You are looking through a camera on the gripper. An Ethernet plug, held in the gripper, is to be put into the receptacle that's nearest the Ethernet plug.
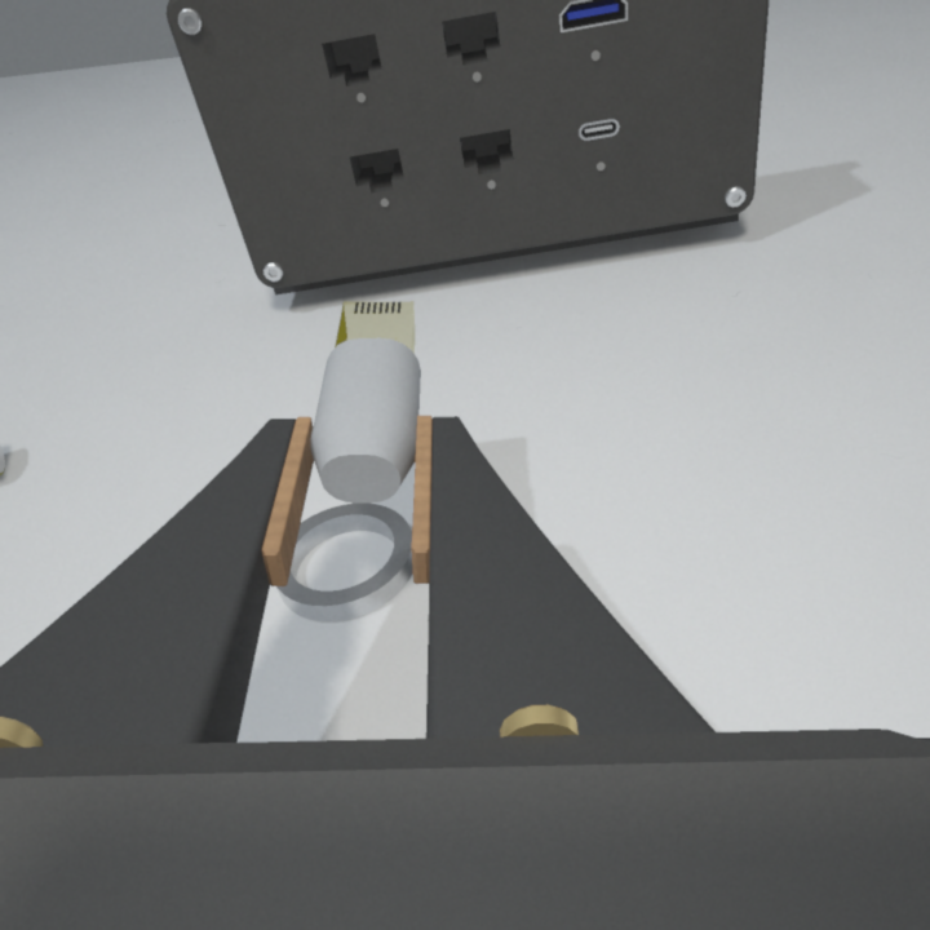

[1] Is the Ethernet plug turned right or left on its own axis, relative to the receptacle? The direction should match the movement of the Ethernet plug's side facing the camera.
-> right
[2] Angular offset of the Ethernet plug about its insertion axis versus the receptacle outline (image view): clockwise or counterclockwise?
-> clockwise
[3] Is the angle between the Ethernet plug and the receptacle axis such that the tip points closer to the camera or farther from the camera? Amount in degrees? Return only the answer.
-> closer, 4°
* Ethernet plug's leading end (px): (380, 318)
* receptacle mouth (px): (376, 167)
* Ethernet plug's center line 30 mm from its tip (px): (366, 431)
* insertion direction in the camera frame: [-0.02, -0.61, 0.79]
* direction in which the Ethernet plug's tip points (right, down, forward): [-0.02, -0.67, 0.74]
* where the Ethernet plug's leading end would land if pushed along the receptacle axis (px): (400, 173)
